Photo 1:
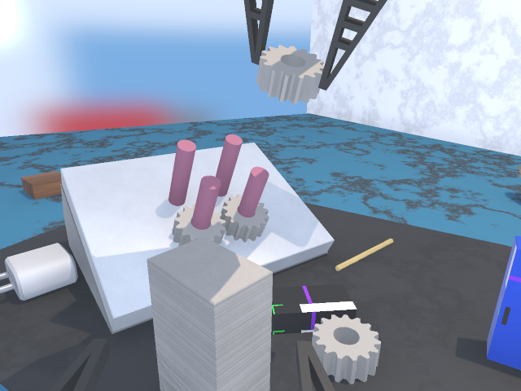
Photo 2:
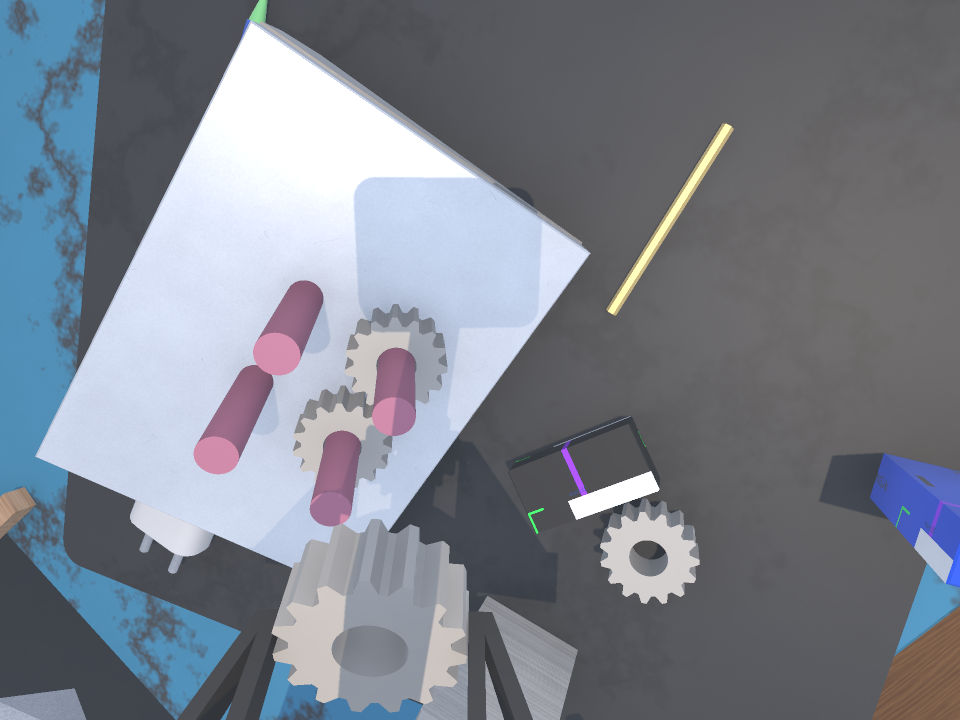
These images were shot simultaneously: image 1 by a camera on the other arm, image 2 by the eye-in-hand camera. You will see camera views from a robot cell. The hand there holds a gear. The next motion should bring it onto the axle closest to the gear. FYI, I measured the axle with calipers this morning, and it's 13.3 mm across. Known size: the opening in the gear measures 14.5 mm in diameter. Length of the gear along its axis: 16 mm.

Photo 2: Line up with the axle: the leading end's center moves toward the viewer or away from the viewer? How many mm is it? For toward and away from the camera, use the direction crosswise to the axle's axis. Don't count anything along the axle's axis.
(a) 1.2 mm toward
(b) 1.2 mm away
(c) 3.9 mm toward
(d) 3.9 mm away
c
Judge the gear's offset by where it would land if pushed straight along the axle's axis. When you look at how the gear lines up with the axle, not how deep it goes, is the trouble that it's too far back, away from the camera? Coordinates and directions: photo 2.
Yes
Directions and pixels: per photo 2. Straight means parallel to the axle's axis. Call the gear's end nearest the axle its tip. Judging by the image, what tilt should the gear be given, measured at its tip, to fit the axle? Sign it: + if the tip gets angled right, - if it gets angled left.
-4.6°
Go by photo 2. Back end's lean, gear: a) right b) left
b
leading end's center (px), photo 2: [380, 586]
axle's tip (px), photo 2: [394, 416]
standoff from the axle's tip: 69.2 mm
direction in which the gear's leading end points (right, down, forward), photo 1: [-0.15, 0.69, 0.71]
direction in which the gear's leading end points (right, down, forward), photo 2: [0.00, -0.48, 0.88]
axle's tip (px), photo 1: [260, 172]
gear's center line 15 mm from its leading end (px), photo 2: [370, 648]
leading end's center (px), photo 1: [287, 86]
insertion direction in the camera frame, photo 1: [-0.27, 0.71, 0.65]
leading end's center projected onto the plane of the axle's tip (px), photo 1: [256, 174]
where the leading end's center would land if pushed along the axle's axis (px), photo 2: [389, 428]
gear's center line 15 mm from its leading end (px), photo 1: [293, 61]
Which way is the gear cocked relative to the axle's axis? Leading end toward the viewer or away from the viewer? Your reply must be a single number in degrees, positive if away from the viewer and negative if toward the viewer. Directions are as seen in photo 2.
-6.1
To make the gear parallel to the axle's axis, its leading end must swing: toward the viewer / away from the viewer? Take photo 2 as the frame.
away
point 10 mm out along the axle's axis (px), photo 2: [393, 432]
